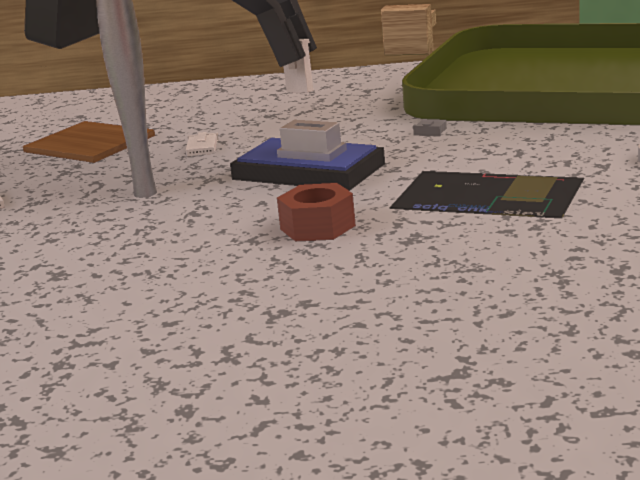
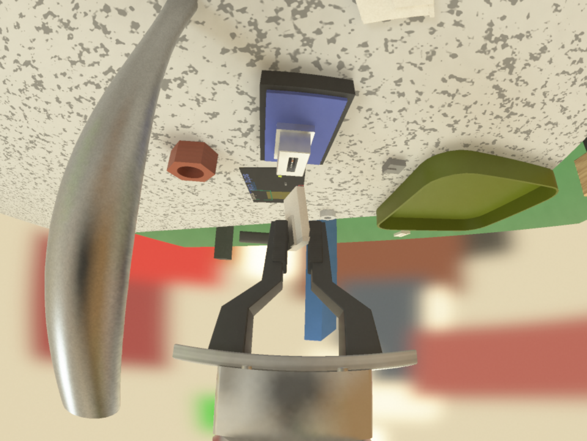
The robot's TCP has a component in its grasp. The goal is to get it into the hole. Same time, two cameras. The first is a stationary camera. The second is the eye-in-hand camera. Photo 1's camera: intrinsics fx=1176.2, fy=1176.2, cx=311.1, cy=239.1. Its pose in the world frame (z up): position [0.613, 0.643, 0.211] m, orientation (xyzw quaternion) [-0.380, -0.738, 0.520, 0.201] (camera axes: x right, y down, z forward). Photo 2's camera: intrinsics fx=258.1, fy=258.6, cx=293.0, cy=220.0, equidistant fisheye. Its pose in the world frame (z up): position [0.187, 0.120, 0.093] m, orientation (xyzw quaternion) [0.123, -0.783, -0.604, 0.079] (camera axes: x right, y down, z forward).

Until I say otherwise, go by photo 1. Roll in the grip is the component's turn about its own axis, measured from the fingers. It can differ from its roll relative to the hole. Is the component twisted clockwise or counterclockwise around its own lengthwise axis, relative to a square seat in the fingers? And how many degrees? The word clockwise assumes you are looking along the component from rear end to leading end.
Clockwise, 24°
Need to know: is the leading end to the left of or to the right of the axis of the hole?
Left
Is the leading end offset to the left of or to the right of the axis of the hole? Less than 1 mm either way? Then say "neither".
Left
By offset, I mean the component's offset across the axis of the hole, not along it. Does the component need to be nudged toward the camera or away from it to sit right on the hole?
Toward it
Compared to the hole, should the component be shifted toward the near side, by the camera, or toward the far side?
Toward the near side, 3 mm.
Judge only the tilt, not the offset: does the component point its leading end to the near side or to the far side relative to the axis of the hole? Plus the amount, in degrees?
Near side, 8°
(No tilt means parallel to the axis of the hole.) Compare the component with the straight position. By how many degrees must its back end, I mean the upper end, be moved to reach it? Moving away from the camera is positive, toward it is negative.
-8°
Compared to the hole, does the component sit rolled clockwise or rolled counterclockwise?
Clockwise
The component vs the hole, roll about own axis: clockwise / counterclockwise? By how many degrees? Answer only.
Clockwise, 17°
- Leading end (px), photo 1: [300, 91]
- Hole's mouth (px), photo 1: [309, 125]
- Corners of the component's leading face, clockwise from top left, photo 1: [286, 92], [292, 90], [313, 91], [307, 92]
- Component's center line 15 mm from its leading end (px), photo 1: [296, 63]
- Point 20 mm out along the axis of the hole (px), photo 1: [305, 89]
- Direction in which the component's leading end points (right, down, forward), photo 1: [0.12, 0.96, 0.24]
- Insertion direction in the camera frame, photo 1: [0.10, 0.92, 0.38]
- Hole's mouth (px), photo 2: [292, 165]
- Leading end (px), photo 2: [293, 193]
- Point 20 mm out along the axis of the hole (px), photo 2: [291, 199]
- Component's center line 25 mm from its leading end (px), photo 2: [298, 241]
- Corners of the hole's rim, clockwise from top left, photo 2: [288, 157], [298, 157], [294, 172], [286, 171]
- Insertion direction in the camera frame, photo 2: [0.02, -0.97, 0.26]
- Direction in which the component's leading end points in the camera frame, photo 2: [-0.10, -0.94, 0.33]
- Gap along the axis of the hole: 18 mm
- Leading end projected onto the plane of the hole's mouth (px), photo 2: [294, 161]
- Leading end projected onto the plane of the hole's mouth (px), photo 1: [303, 124]
